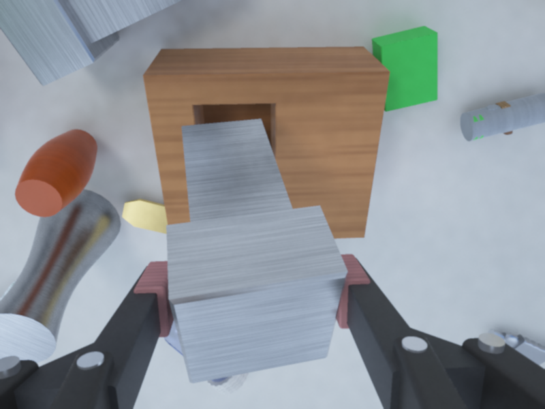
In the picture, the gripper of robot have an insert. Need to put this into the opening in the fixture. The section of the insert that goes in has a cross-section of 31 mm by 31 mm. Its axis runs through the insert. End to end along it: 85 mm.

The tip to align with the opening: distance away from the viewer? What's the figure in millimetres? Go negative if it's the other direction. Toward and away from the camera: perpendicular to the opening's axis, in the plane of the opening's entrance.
2.0

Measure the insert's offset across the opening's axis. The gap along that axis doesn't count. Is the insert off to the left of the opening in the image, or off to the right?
It's off to the left.

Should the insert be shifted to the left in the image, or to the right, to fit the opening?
It should be shifted to the right.

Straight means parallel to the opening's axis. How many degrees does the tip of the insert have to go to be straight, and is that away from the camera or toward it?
9°, away from the camera

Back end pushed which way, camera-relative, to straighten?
Toward the camera.

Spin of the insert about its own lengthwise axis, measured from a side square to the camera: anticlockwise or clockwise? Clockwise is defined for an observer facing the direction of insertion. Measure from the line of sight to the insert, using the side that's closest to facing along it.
Clockwise

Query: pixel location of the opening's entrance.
(236,142)

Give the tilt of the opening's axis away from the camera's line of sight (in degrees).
25 deg

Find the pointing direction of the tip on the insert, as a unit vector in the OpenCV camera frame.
[-0.21, -0.67, 0.71]

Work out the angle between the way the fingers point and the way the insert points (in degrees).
29 deg

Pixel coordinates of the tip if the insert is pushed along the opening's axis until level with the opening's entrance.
(225,137)
